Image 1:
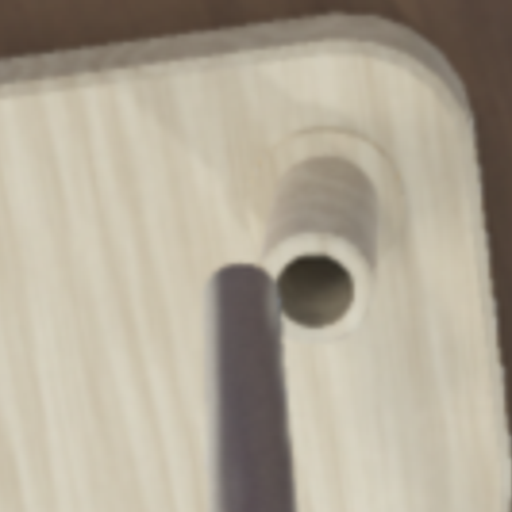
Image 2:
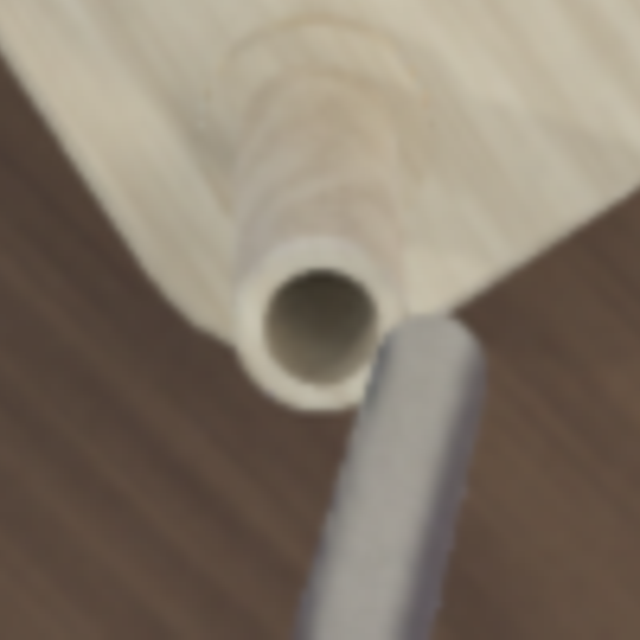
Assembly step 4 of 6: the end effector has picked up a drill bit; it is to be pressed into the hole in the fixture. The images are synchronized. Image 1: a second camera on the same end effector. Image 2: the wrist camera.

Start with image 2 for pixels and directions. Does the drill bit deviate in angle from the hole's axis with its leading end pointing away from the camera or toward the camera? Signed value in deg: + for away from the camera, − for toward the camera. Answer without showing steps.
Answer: +6
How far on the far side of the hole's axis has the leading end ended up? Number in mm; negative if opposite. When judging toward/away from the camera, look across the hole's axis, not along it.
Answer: -0.4
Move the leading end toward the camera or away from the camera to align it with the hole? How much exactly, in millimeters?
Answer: away, 0.4 mm
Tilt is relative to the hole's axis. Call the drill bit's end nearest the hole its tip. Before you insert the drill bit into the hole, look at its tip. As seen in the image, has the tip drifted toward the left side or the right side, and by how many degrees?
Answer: The right side, 8 degrees
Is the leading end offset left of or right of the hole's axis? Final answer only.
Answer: right
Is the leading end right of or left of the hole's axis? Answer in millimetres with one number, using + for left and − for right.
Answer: -5.4
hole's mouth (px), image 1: x=314, y=291
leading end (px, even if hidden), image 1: x=240, y=293
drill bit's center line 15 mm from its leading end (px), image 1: x=246, y=398
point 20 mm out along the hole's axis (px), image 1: x=302, y=389
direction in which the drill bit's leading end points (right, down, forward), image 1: [0.00, -0.55, 0.84]
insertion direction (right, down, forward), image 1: [0.10, -0.41, 0.90]
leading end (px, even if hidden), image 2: x=432, y=368
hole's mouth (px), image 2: x=321, y=327
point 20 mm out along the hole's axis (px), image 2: x=328, y=546
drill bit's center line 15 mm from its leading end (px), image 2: x=396, y=501
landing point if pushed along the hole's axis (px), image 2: x=427, y=313
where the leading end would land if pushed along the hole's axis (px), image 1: x=245, y=269
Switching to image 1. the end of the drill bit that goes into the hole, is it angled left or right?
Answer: left
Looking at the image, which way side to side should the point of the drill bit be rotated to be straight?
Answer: Right
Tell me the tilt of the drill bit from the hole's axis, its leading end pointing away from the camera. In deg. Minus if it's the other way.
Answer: -8
